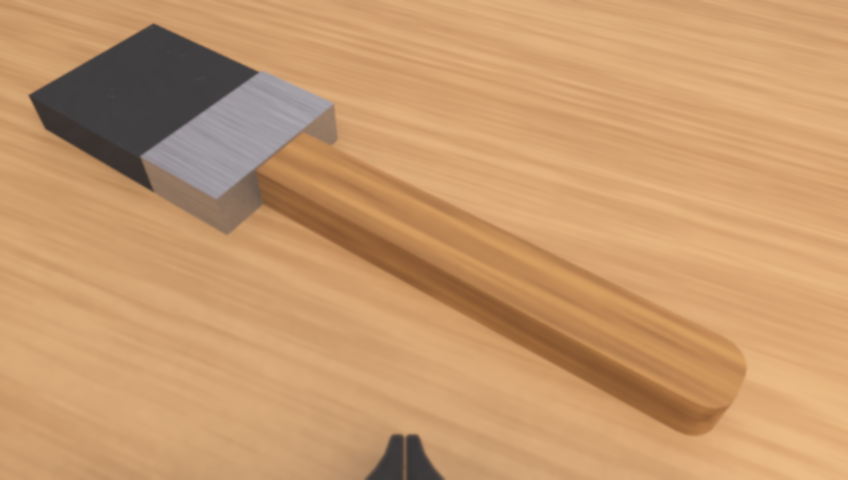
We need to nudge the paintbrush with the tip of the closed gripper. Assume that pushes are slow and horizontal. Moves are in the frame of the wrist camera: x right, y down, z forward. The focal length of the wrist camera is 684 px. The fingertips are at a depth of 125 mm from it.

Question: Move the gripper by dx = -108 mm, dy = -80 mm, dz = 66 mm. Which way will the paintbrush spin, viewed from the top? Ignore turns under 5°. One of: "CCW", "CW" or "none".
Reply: none
